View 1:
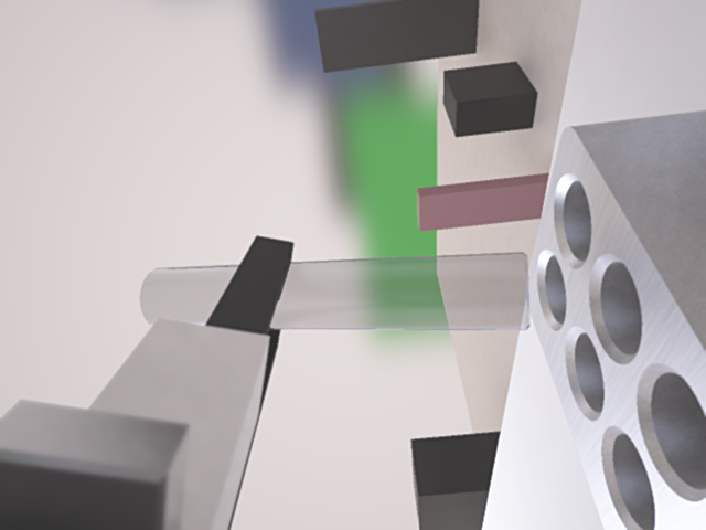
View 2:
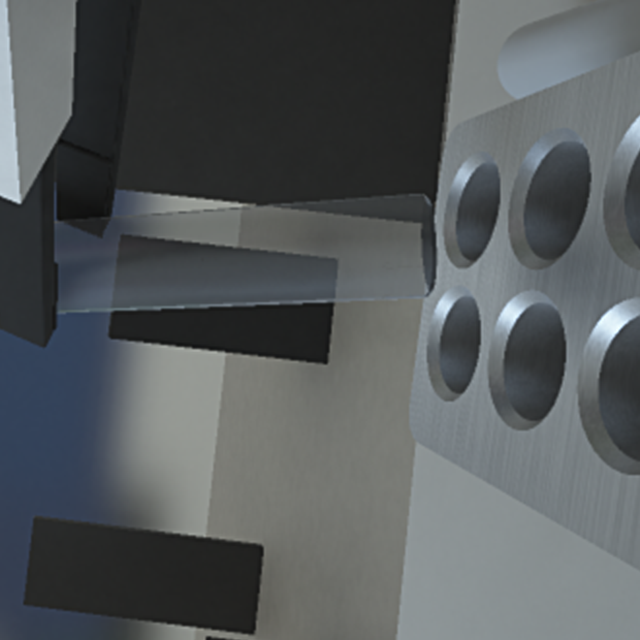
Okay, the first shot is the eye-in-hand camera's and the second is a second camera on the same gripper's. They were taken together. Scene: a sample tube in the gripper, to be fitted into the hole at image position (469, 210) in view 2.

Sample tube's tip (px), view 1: (529,291)
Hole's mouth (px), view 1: (570,221)
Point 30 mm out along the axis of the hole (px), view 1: (459,234)
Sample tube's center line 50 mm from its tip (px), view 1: (351,294)
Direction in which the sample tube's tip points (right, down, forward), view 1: [0.94, -0.03, -0.33]
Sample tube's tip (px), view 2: (428,245)
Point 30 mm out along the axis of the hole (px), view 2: (332,195)
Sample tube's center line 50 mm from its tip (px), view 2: (180,259)
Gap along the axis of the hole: 14 mm
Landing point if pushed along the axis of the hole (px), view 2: (497,253)
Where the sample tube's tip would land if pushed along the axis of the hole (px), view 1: (581,285)
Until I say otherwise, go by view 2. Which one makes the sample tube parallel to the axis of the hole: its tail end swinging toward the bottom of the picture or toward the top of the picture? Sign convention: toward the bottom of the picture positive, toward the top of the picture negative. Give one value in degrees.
-11
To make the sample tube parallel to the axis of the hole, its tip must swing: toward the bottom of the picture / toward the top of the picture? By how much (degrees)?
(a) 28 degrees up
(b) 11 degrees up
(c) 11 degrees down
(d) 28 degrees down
c
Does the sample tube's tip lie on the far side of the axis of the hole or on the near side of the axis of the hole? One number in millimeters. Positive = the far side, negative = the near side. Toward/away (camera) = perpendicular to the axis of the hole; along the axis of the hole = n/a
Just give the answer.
-15
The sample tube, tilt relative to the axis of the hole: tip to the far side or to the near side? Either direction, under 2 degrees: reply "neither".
Near side
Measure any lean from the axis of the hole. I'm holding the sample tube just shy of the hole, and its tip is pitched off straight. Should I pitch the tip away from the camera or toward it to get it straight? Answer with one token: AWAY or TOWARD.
AWAY
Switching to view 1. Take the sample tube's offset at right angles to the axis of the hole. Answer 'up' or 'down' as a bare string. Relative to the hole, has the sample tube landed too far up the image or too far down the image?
down
